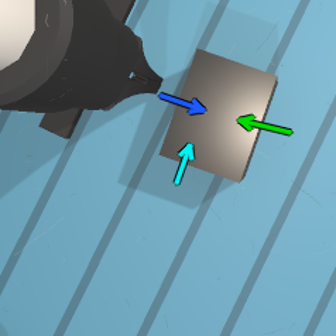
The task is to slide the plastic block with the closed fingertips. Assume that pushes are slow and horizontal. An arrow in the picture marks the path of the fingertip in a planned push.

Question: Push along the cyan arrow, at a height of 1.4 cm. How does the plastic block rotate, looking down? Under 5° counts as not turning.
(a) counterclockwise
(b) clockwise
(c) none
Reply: b
